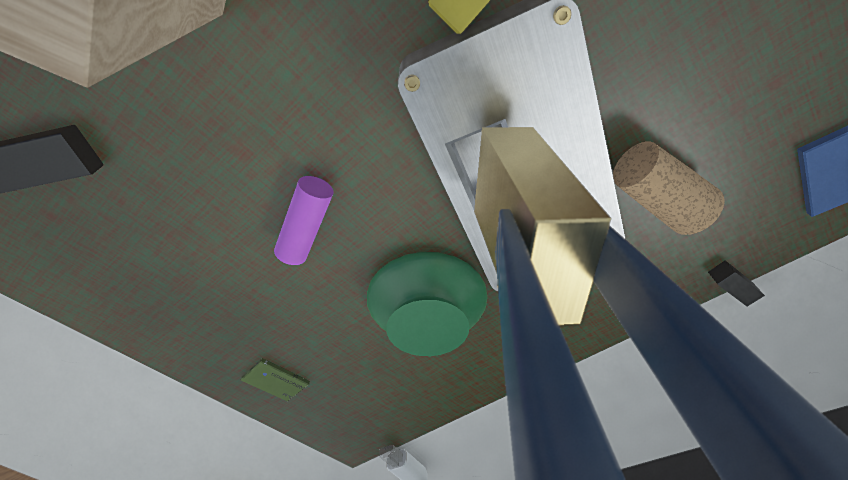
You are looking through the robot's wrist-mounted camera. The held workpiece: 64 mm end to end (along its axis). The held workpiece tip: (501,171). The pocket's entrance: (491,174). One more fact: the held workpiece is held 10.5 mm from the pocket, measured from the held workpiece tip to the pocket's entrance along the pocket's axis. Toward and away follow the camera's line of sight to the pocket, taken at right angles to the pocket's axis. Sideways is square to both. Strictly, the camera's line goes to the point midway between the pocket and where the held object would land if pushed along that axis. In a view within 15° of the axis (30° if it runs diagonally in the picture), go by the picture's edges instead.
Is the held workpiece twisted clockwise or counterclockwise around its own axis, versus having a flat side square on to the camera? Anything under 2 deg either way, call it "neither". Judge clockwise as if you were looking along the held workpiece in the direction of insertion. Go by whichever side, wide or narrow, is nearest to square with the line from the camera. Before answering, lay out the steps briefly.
Across its tip, its midline runs from (478,171) to (524,170)
Square to the camera, that would run from (481,182) to (522,159)
So it's rolled about 32° clockwise
Answer: Clockwise
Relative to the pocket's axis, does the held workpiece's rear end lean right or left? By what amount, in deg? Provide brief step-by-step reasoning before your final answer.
Tip at (501,171)
50 mm back along its center line: (543,246)
If it were straight, that would be at (529,254)
The difference has a component of 15.9 px right
At about 3.62 px/mm, that's 15.9 / 3.62 = 4.4 mm
Its rear end leans asin(4.4 / 50) = 5° that way, so its tip points left
Answer: 5 deg right
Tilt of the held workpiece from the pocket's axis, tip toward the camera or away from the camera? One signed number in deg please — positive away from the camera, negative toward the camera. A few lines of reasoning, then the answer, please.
If it were straight, the held workpiece would be seen about 30° from end-on
It's seen about 29° from end-on
Its rear end leans 30 - 29 = 1° toward the camera, so its tip points away from the camera
Answer: 1
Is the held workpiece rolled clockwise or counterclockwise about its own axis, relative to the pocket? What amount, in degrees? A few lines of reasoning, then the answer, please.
Across its tip, its midline runs from (478,171) to (524,170)
Matched to the pocket, that would run from (480,180) to (523,161)
So it's rolled about 25° clockwise
Answer: 25 deg clockwise
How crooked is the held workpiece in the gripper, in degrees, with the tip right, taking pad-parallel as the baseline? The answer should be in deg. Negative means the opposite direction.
-6
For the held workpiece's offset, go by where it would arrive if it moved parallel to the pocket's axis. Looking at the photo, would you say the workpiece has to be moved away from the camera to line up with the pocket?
Yes
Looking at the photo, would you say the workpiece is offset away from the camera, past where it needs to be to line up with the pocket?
No
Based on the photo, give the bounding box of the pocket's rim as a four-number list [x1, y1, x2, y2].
[451, 125, 527, 217]
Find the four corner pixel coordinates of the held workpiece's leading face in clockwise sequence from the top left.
(483,128), (530,127), (518,208), (475,210)
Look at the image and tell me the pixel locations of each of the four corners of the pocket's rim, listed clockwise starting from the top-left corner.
(451,146), (501,125), (527,200), (482,217)
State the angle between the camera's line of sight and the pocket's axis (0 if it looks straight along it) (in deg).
30
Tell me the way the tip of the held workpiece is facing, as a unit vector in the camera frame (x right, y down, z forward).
[-0.09, -0.55, 0.83]
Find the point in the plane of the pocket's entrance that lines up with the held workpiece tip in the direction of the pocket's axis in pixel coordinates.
(497,158)
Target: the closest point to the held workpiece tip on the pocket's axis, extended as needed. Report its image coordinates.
(494,187)
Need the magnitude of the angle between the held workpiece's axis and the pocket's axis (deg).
5
